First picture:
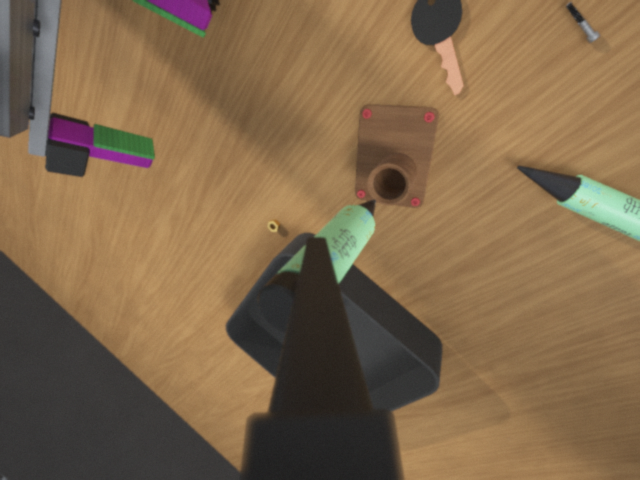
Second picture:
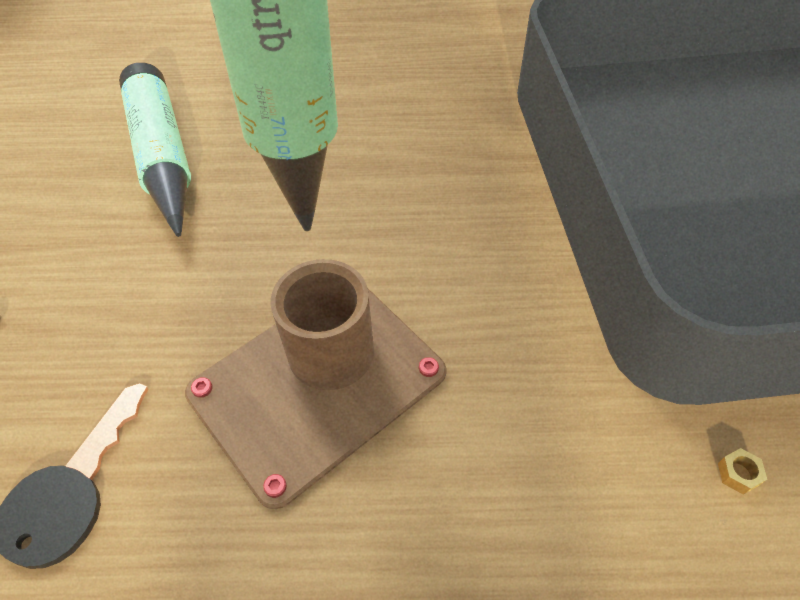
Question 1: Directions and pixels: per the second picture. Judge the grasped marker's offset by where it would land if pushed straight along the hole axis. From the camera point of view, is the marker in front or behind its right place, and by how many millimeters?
In front, 2 mm
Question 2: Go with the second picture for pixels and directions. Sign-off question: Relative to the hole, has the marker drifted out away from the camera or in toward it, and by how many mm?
In toward the camera, 2 mm
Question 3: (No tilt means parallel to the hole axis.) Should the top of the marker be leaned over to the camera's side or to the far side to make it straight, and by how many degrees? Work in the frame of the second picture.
To the far side, 1.9 degrees.
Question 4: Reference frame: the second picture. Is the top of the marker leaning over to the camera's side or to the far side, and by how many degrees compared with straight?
To the camera's side, 1.9 degrees.
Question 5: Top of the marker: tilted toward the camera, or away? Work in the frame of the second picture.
Toward
